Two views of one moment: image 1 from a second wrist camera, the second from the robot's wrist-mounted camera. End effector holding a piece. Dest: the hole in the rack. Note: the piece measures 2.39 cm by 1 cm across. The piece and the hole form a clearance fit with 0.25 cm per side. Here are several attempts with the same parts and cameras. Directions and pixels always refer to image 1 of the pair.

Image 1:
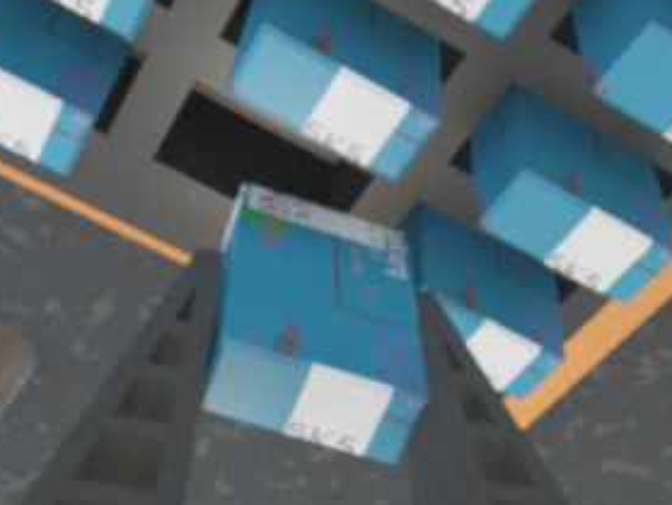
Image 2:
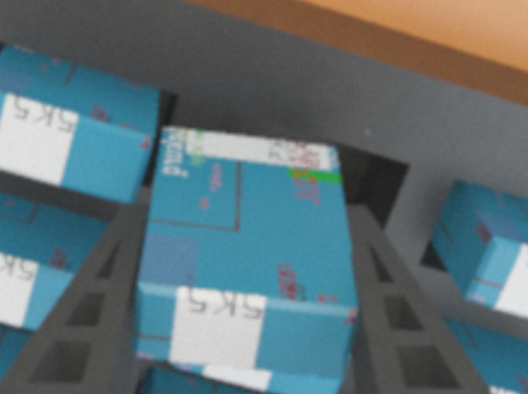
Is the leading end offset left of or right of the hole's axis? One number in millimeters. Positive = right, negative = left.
9

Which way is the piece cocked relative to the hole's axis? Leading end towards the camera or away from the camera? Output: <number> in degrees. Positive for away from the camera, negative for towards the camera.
9

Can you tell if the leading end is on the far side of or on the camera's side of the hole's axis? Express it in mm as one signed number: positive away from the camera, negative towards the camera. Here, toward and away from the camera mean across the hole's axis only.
5
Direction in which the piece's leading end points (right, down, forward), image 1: [0.04, -0.53, 0.85]

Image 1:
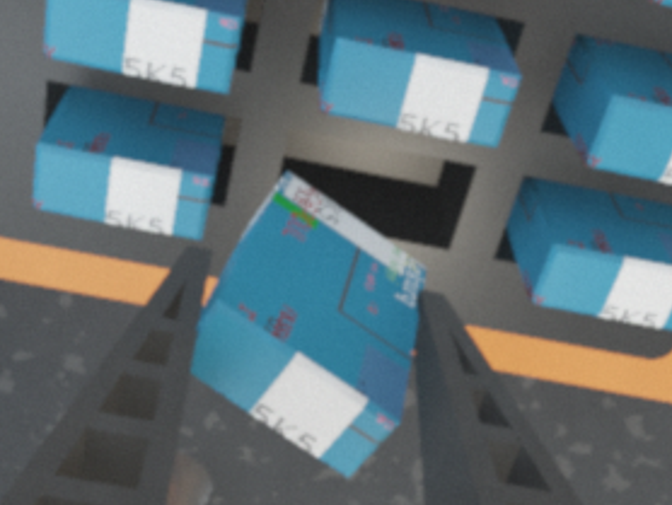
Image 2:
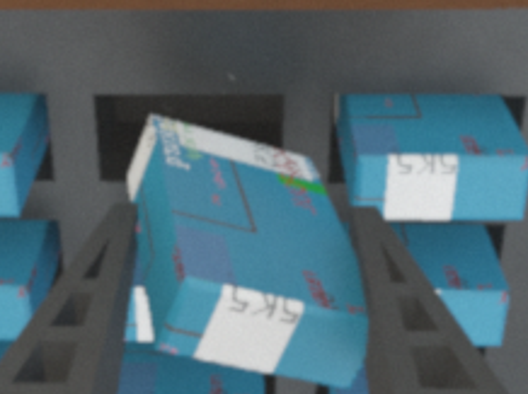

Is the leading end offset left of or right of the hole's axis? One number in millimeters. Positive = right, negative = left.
-5

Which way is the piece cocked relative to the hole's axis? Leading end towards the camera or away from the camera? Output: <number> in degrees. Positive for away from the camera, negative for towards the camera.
5

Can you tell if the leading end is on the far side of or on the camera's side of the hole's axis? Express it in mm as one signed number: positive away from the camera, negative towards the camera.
1
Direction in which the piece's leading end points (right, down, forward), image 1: [0.20, -0.47, 0.86]

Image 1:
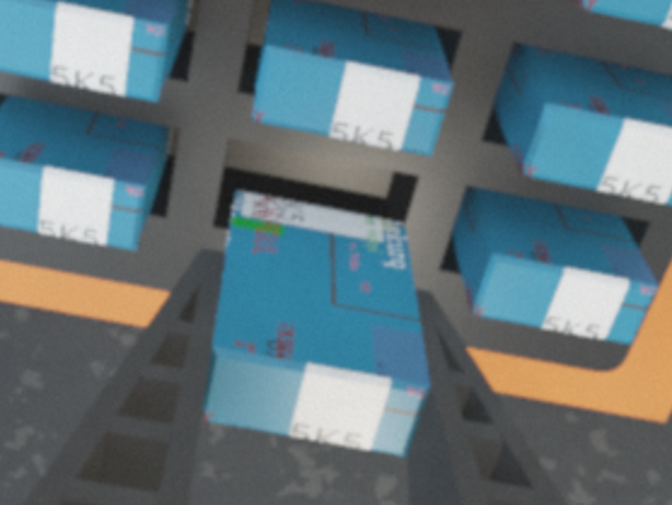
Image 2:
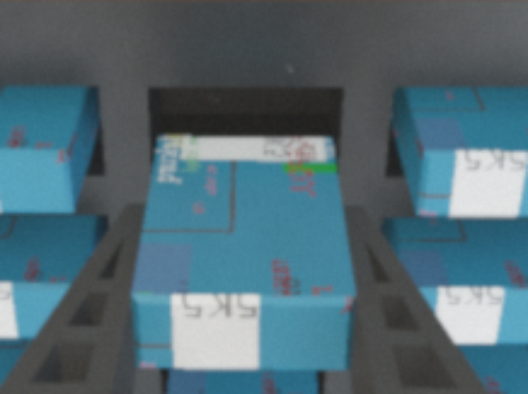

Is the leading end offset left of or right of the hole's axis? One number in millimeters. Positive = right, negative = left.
0

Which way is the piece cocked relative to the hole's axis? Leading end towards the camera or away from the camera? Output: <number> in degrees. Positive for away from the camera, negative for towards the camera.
0

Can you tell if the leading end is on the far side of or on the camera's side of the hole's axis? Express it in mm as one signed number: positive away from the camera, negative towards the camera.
0
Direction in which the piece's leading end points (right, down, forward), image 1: [0.04, -0.53, 0.85]

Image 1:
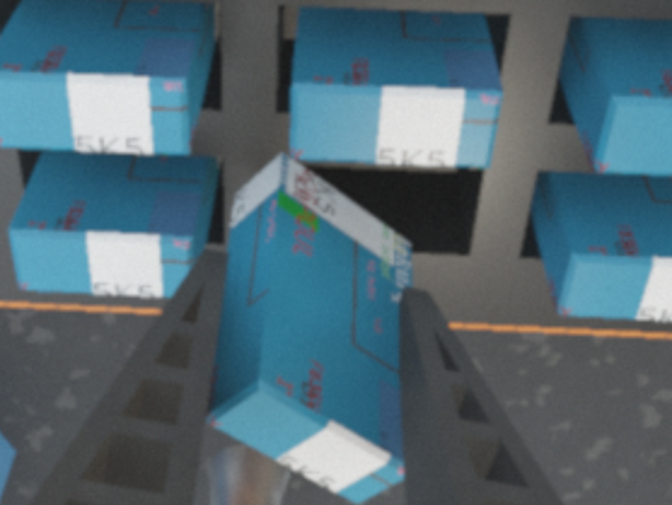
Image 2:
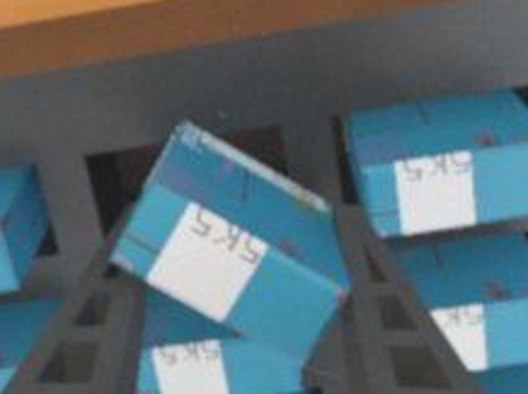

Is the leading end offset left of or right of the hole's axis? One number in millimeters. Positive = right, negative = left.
-7

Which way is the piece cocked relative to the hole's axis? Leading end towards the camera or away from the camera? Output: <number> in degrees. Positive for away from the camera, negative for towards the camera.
-8

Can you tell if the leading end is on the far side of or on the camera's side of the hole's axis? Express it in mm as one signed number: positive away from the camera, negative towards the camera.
-1
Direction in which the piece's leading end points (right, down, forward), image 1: [0.07, -0.73, 0.67]

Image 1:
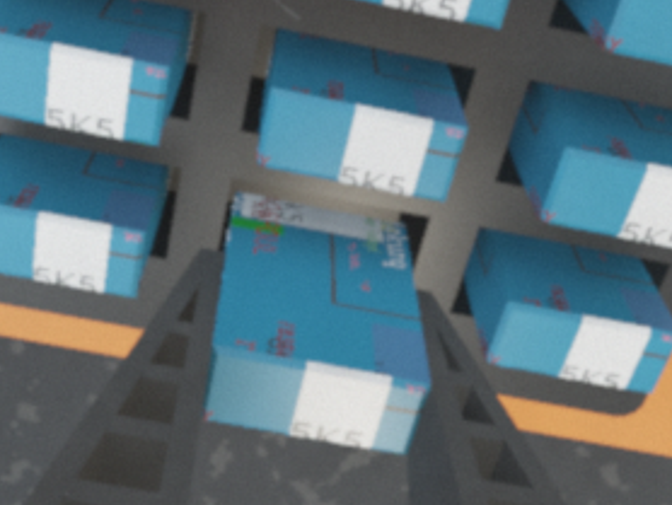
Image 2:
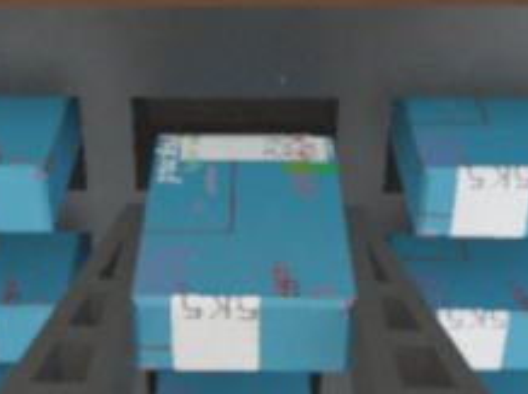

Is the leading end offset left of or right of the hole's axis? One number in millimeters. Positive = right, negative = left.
-1

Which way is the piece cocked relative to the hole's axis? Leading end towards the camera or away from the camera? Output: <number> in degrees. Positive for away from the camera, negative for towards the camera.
0

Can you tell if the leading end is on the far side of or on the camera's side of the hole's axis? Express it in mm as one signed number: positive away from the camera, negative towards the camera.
-2
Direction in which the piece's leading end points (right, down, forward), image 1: [0.04, -0.53, 0.85]
